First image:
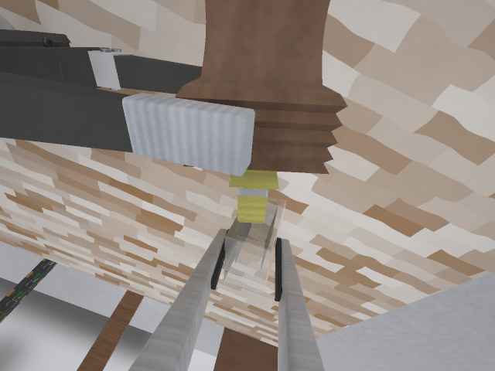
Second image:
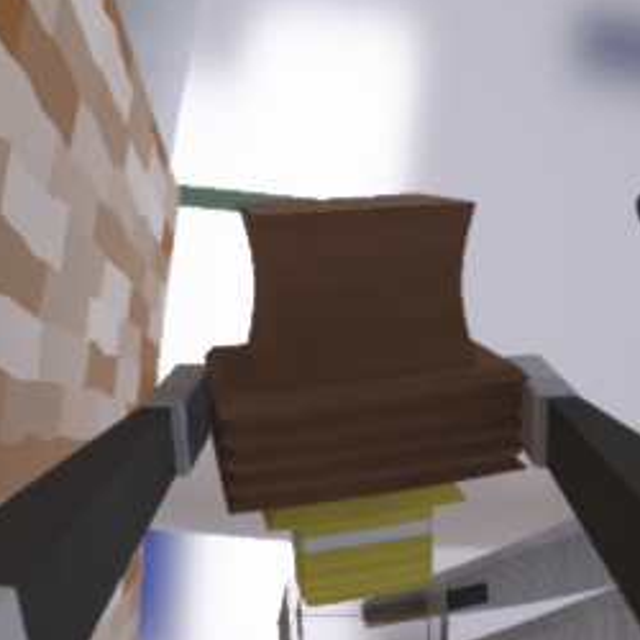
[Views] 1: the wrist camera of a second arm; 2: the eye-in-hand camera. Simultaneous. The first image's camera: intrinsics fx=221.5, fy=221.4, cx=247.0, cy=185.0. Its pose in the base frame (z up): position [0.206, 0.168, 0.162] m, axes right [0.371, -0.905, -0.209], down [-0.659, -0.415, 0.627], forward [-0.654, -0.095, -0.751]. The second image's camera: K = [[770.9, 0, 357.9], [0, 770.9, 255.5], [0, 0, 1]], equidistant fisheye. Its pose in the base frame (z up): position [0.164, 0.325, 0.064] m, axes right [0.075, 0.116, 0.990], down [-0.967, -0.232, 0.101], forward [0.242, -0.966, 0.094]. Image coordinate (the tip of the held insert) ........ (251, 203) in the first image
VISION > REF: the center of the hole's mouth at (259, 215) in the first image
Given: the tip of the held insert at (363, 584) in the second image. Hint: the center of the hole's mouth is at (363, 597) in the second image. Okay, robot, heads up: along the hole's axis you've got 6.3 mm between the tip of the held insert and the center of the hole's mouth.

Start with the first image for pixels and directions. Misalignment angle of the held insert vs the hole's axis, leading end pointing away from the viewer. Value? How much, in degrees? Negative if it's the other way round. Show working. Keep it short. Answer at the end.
Leading end at (251, 203)
50 mm back along its center line: (259, 89)
If it were straight, that would be at (263, 89)
The difference has a component of 0.5 px away from the viewer
At about 0.5 px/mm, that's 0.5 / 0.5 = 1.0 mm
Its rear end leans asin(1.0 / 50) = 1° that way, so its leading end points toward the viewer
Final answer: -1
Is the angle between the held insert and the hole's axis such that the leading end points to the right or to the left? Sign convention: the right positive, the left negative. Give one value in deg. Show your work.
Leading end at (251, 203)
50 mm back along its center line: (259, 89)
If it were straight, that would be at (263, 89)
The difference has a component of 4.2 px to the left
At about 2.84 px/mm, that's 4.2 / 2.84 = 1.5 mm
Its rear end leans asin(1.5 / 50) = 2° that way, so its leading end points to the right
Final answer: +2
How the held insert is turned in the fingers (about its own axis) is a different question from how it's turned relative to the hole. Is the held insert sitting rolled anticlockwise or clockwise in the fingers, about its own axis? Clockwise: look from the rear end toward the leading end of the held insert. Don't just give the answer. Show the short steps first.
Across its leading end, its midline runs from (239, 202) to (263, 203)
Square in the fingers, that would run from (240, 201) to (262, 205)
So it's rolled about 14° anticlockwise
Final answer: Anticlockwise
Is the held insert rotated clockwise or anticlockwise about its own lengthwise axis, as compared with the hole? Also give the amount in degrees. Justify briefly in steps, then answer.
Across its leading end, its midline runs from (239, 202) to (263, 203)
Matched to the hole, that would run from (240, 200) to (262, 205)
So it's rolled about 16° anticlockwise
Final answer: Anticlockwise, 16°
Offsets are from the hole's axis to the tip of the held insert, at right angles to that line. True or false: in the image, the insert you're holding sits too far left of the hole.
True
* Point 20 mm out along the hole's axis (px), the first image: (264, 180)
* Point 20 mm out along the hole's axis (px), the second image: (361, 522)
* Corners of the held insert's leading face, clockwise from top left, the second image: (298, 582), (414, 562), (430, 586), (307, 608)
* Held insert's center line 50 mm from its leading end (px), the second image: (354, 373)
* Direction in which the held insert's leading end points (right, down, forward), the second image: [0.04, 0.99, 0.14]
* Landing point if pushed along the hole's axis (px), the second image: (364, 608)
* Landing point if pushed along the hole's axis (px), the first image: (250, 213)
